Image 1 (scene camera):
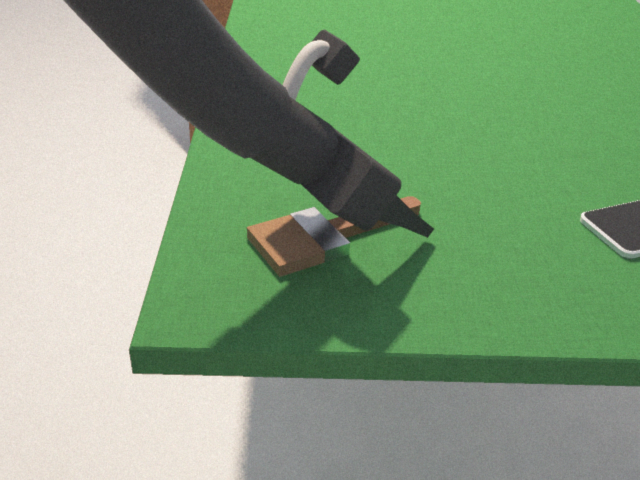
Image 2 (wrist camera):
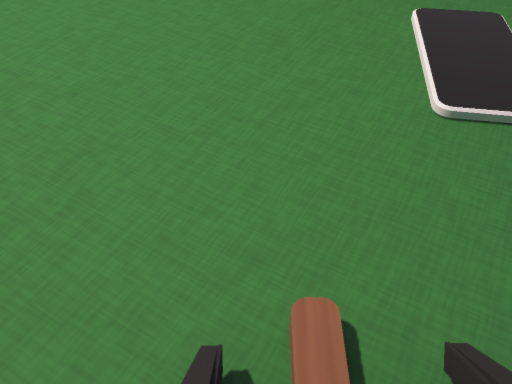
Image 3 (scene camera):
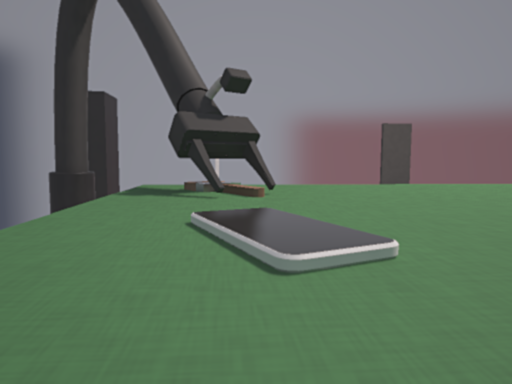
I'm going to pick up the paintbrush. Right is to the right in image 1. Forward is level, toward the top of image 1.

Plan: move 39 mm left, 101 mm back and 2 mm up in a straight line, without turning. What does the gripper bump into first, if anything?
The paintbrush
